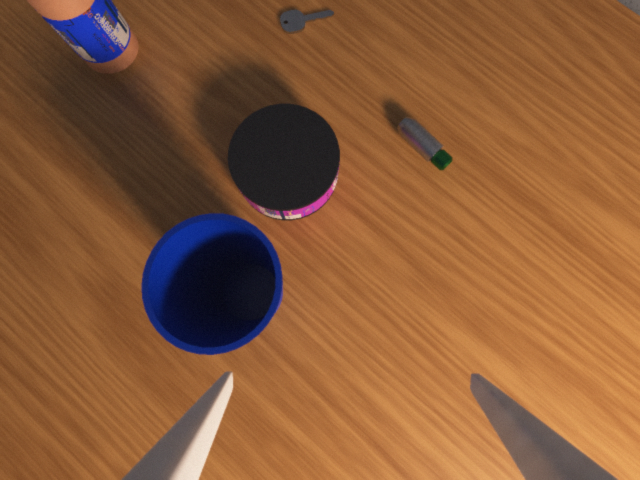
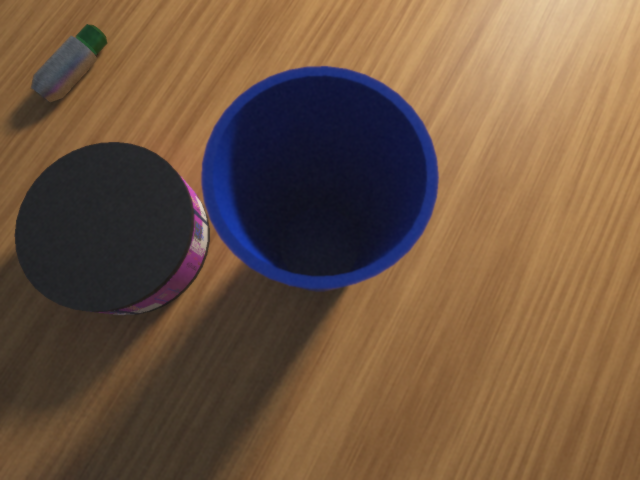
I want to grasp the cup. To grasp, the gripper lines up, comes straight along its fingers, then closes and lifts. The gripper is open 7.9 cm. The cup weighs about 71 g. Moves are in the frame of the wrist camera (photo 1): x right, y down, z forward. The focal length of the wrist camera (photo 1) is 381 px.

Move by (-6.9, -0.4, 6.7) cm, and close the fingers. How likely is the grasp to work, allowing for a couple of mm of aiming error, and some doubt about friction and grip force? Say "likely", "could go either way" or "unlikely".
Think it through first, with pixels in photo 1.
Open fingertips: (126, 323) and (281, 324)
Their height above the table: 10.9 cm
Way in: clear.
The fingers overlap it by 0.4 cm from their tips.
They meet a corner or a slope.
That's too steep for friction to hold.
Answer: unlikely

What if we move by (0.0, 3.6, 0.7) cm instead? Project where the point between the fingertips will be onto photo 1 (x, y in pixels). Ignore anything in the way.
(349, 474)

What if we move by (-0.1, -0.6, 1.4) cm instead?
(344, 350)

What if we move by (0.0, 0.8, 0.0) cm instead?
(351, 404)

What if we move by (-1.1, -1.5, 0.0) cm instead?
(318, 335)

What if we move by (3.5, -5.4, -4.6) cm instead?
(535, 203)

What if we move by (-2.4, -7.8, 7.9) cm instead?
(294, 181)
